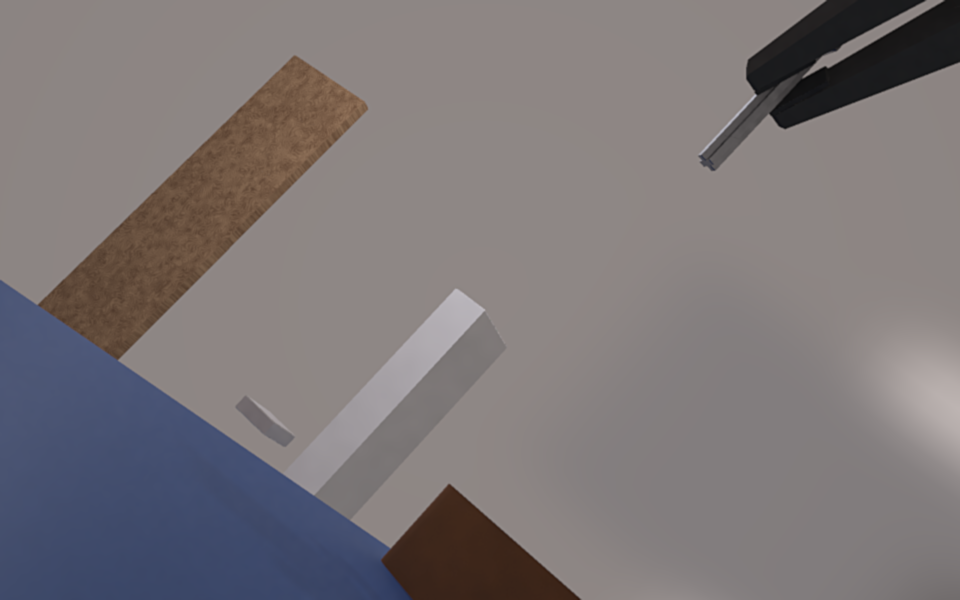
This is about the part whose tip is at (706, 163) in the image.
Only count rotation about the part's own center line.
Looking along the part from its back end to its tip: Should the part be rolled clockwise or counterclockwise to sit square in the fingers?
counterclockwise
